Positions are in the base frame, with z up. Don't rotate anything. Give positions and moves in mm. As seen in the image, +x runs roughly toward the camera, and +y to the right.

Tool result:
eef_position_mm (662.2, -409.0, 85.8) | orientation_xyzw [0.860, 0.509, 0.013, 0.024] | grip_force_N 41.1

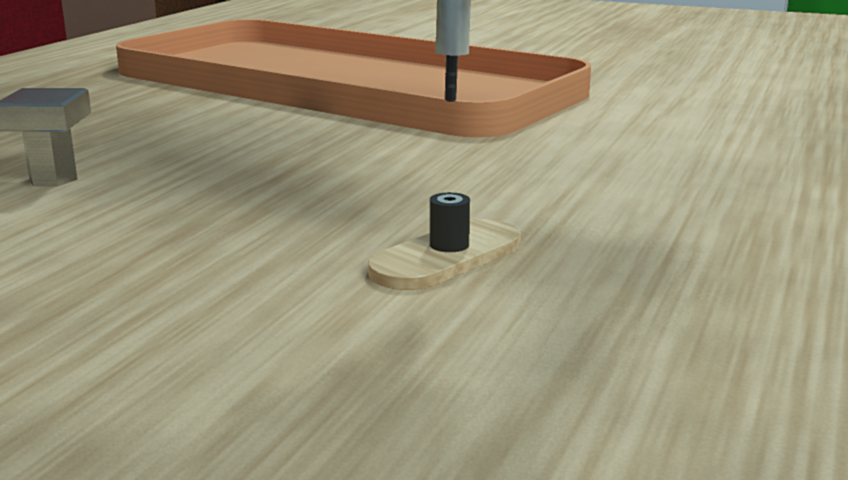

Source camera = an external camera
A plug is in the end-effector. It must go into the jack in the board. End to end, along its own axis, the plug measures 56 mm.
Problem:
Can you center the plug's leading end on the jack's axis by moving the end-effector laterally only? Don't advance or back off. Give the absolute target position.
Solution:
(662.3, -409.0, 85.8)

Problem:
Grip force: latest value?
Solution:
41.1 N

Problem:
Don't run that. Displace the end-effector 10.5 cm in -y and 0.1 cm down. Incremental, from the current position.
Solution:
(0.0, -105.0, -1.0)
